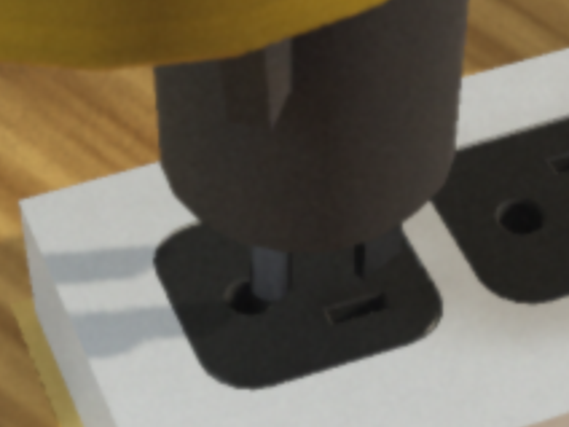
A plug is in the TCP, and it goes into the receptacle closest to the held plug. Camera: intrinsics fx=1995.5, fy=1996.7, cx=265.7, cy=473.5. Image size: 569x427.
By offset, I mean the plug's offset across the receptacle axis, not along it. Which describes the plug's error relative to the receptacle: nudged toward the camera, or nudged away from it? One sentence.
It's nudged toward the camera.

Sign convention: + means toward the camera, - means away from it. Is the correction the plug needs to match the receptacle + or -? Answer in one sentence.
The correction is -.

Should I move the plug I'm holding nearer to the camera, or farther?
I should move it farther.

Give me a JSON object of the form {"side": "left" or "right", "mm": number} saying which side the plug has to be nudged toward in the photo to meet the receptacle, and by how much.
{"side": "left", "mm": 1.1}

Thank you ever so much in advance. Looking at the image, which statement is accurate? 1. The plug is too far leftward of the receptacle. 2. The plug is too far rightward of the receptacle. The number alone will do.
2

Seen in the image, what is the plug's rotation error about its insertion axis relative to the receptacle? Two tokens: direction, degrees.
anticlockwise 24.6

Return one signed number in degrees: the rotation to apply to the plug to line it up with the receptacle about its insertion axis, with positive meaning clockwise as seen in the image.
24.6
